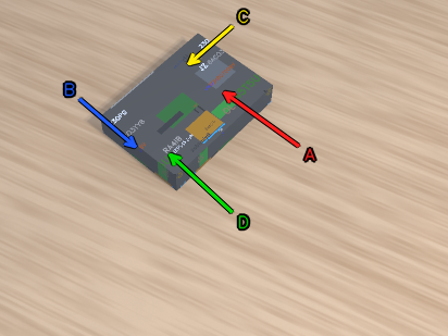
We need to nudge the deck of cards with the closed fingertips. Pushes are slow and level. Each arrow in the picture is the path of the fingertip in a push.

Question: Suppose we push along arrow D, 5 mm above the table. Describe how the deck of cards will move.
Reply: It slides, and turns clockwise by about 20° (seen from above).
